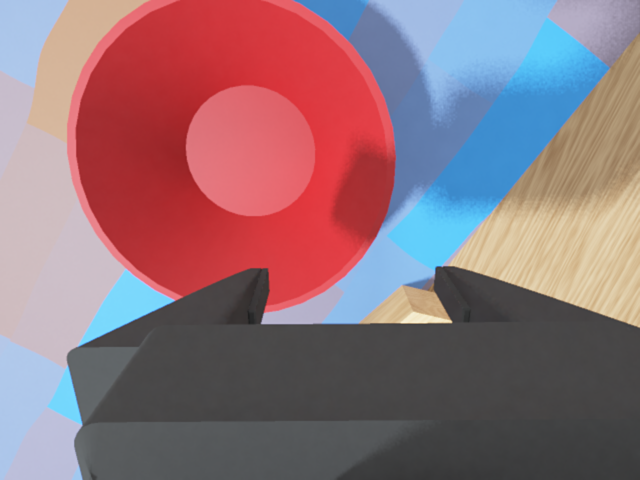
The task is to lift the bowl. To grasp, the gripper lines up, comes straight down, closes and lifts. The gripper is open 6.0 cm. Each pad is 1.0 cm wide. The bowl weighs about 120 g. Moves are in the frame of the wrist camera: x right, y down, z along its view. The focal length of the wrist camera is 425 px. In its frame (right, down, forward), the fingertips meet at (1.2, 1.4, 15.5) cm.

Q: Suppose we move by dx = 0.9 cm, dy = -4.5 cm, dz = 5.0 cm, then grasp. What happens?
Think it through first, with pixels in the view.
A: Open fingertips: (300, 176) and (424, 175)
Their height above the table: 2.6 cm
Way in: clear.
The fingers overlap it by 2.7 cm from their tips.
Width at the pads: 2.1 cm
Once gripped, the pads press on it about 20° from head-on.
Weight: about 120 g
Center of mass: (244, 159), 5.8 cm horizontally from the middle of where it's gripped
That's more twist than the pads can resist.
Answer: It swings in the fingers, since they grip too far from its center of mass.

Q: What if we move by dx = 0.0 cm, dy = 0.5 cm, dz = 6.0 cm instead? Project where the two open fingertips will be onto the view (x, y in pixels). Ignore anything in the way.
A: (282, 278) and (401, 277)

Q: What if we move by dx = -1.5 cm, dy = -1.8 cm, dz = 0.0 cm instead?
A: (227, 229) and (392, 227)

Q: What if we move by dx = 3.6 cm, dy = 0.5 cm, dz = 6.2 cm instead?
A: (354, 277) and (472, 276)

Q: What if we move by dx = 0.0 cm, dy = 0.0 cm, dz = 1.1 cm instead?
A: (272, 276) and (426, 275)
